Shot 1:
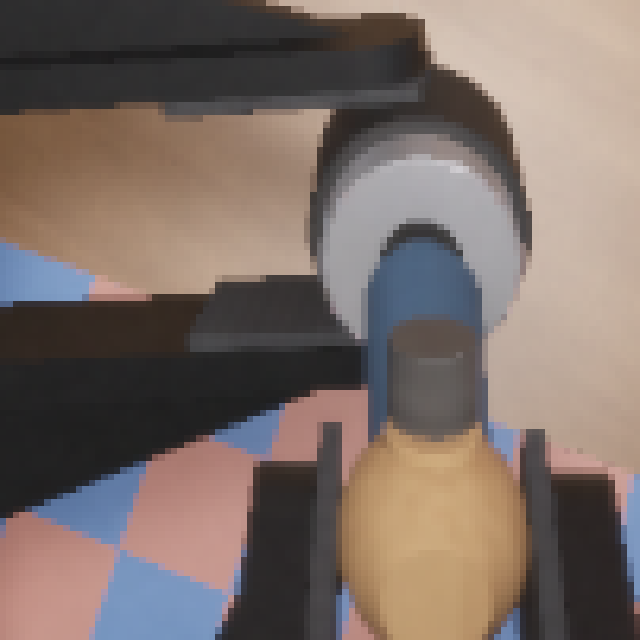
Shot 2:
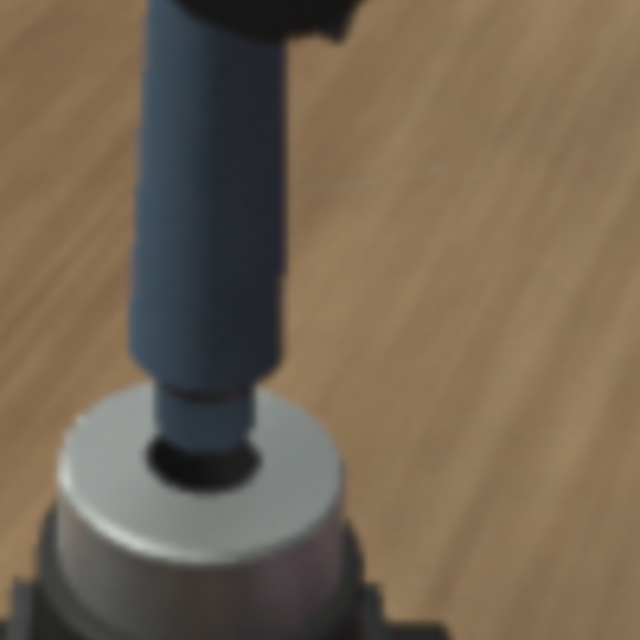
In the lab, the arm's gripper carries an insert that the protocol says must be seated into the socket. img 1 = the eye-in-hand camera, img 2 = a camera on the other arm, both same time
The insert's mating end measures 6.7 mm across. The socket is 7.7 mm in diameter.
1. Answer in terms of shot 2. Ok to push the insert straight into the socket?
Yes. It's lined up and straight, so guide it straight in.
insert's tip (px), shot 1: (421, 275)
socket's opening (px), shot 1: (421, 262)
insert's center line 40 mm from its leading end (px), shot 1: (433, 566)
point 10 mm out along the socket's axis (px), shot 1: (423, 314)
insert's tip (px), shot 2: (203, 421)
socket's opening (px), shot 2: (202, 457)
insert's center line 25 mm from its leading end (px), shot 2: (215, 56)
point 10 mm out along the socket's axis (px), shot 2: (207, 317)
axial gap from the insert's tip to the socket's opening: 2.6 mm
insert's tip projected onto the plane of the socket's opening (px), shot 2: (202, 457)
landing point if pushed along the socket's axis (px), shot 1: (421, 262)
